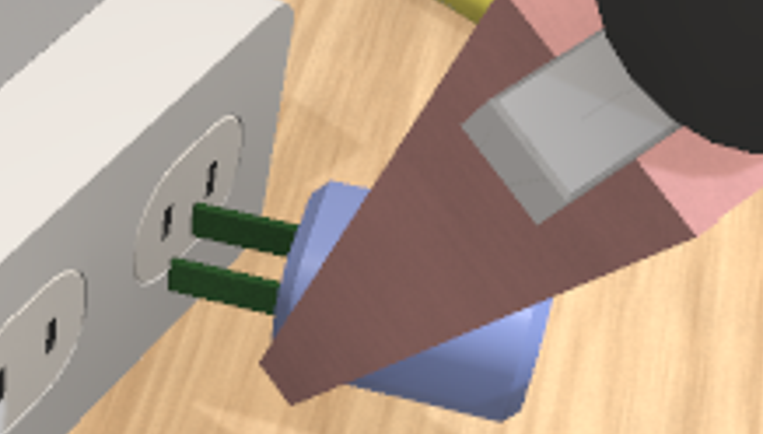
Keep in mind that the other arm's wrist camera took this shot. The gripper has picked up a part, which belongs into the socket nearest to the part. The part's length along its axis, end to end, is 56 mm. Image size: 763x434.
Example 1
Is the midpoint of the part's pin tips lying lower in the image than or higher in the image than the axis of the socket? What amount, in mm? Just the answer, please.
lower, 6.9 mm
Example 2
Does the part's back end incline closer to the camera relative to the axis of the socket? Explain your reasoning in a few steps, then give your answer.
If it were straight, the part would be seen about 70° from end-on
It's seen about 81° from end-on
Its back end leans 81 - 70 = 11° farther from the camera, so its tip points closer to the camera
Answer: no
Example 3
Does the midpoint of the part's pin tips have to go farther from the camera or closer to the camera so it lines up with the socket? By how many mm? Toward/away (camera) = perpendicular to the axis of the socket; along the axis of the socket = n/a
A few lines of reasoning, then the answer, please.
Tip at [180, 245], socket at [189, 200]
Gap along the axis ≈ 4.1 mm
Pushed straight in, it lands at [159, 234]
Its miss has a component of 10.9 px closer to the camera
Scale that way ≈ 2.24 px/mm
Offset = 10.9 / 2.24 = 4.9 mm
Answer: farther, 4.9 mm
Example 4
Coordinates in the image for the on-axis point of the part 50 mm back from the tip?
[503, 320]
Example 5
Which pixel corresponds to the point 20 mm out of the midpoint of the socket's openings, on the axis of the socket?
[297, 254]
